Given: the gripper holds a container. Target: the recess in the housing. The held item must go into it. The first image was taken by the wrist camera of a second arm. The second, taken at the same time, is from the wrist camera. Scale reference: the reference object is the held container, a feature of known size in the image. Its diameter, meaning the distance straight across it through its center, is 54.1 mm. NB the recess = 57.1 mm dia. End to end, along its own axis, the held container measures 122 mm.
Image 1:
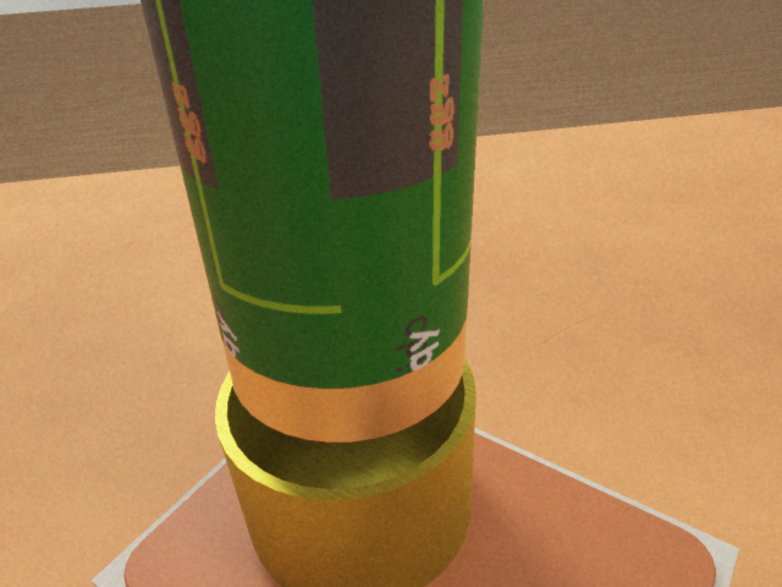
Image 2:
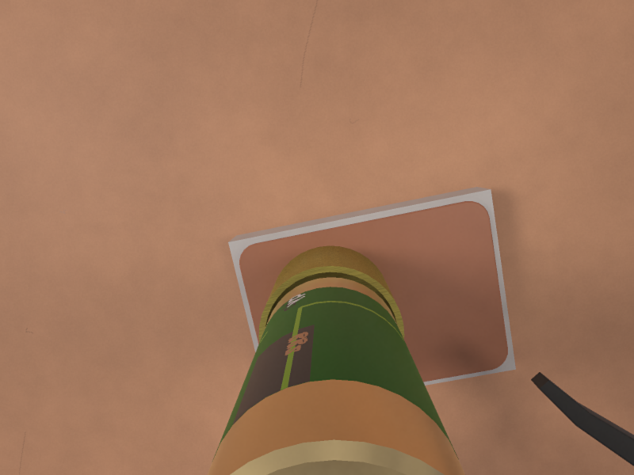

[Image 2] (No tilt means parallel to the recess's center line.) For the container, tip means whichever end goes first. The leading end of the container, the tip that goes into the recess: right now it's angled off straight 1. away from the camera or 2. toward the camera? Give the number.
1

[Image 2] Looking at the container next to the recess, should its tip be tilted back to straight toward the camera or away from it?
Its tip should be tilted back toward the camera.

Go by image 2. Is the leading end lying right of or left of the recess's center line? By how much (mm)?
Right, 0.1 mm

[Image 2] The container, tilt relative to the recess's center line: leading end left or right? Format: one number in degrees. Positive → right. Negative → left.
0

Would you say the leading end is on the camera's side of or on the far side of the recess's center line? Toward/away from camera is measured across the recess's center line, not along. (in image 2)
Camera's side
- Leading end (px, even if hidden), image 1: [349, 359]
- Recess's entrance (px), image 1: [346, 389]
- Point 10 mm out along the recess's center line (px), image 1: [342, 358]
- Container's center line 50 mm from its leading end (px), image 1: [331, 158]
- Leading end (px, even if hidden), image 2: [331, 340]
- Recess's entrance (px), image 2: [331, 336]
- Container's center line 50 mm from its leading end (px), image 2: [333, 405]
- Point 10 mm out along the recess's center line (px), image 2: [331, 346]
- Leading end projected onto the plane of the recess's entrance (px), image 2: [331, 332]
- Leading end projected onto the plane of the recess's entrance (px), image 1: [352, 385]

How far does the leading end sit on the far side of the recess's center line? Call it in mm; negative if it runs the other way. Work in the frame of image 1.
+1.1

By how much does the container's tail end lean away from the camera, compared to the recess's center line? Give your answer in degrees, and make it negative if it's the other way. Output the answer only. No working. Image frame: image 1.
+1

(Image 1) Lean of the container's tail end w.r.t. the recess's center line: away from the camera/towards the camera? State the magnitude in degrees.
Away, 1°
